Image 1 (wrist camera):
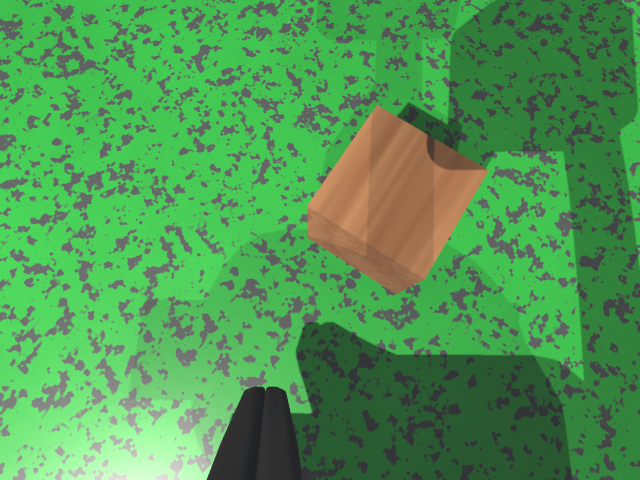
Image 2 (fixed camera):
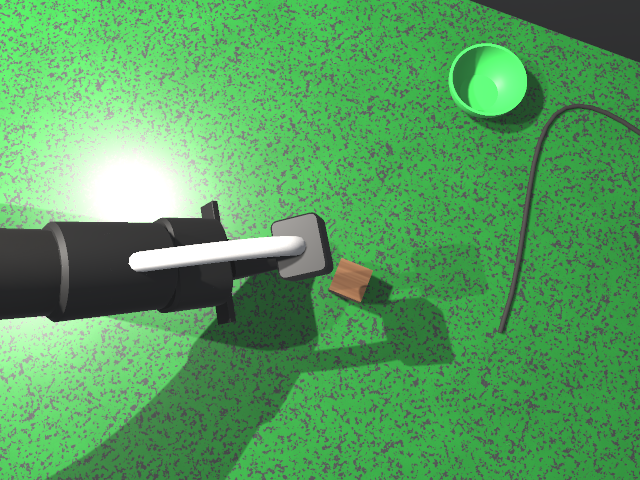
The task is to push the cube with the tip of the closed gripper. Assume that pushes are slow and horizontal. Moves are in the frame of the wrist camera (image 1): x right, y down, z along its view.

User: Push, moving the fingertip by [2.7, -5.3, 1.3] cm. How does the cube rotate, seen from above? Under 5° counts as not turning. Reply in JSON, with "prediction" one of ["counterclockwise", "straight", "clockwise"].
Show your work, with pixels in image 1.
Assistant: The push goes from [266, 396] to [373, 178].
In image 1, it goes mostly up.
The center of mass is at [387, 208]. Projected to the push's height, it's at [393, 198].
The push's line passes left of the center of mass.
Pushing up, left of the center of mass, turns it clockwise.
Answer: {"prediction": "clockwise"}
